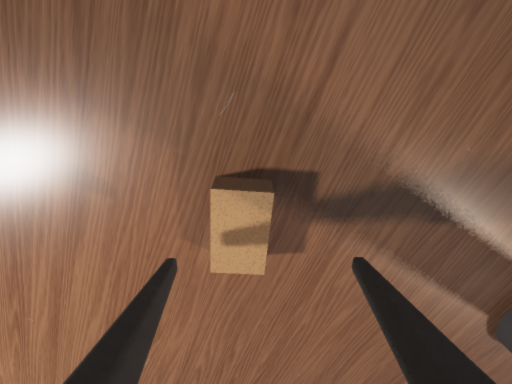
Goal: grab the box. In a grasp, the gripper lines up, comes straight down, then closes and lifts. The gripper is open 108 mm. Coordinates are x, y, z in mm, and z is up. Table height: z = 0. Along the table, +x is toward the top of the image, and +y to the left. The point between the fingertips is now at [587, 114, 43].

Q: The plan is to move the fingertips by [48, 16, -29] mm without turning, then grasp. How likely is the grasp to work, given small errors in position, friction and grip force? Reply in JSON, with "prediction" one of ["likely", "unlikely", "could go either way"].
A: {"prediction": "unlikely"}
